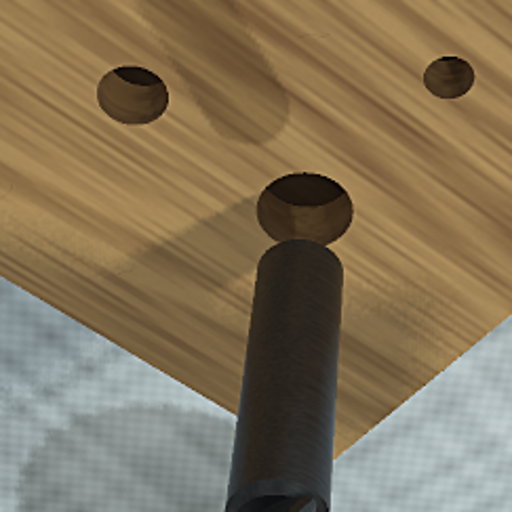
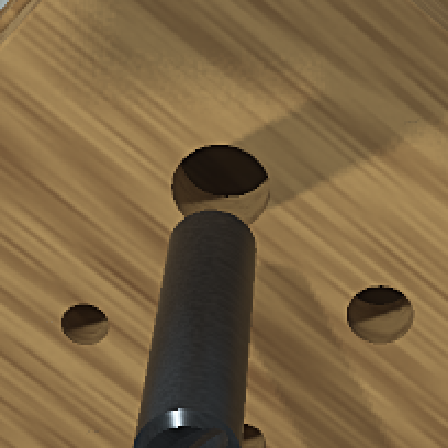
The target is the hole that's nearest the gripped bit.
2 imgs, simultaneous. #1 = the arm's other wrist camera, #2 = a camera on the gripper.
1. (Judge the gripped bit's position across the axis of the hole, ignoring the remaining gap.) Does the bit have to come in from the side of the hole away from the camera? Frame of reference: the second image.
Yes

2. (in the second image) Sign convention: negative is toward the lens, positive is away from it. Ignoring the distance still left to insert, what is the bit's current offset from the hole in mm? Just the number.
0.6
